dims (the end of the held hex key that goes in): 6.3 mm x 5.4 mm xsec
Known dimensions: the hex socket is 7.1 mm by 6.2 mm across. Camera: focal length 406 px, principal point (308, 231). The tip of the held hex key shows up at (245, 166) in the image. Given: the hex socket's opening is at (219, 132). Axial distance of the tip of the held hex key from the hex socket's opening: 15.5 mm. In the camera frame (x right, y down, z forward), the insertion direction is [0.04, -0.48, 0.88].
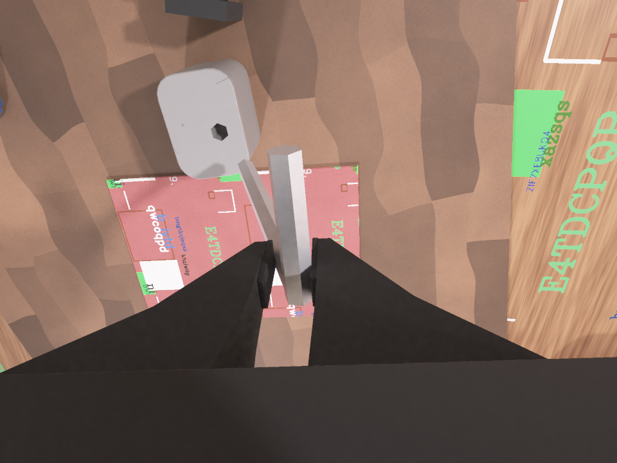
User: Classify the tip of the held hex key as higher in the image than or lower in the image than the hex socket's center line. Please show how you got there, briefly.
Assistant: Leading end at (245, 166), hex socket at (219, 132)
Gap along the axis ≈ 15.5 mm
Pushed straight in, it lands at (252, 153)
Its miss has a component of 21.3 px down in the image
Scale that way ≈ 2.49 px/mm
Offset = 21.3 / 2.49 = 8.6 mm
Answer: Lower
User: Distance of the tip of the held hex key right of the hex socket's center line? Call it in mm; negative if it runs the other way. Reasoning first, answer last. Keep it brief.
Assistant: Leading end at (245, 166), hex socket at (219, 132)
Gap along the axis ≈ 15.5 mm
Pushed straight in, it lands at (252, 153)
Its miss has a component of 30.7 px right
Scale that way ≈ 2.5 px/mm
Offset = 30.7 / 2.5 = 12.3 mm
Answer: 12.3
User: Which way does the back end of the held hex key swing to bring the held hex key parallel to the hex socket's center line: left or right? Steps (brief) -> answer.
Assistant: Leading end at (245, 166)
50 mm back along its center line: (270, 223)
If it were straight, that would be at (212, 231)
The difference has a component of 57.5 px right
At about 3.81 px/mm, that's 57.5 / 3.81 = 15.1 mm
Its back end leans asin(15.1 / 50) = 18° that way, so its leading end points left
Answer: Left
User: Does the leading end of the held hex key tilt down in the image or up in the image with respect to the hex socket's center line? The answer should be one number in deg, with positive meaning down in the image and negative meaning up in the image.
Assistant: 1
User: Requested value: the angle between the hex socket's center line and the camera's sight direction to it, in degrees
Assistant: 20
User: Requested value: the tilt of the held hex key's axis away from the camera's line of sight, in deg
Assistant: 19
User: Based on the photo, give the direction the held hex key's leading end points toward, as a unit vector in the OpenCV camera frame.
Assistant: [-0.27, -0.44, 0.86]
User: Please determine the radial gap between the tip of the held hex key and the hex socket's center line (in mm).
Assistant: 15.0
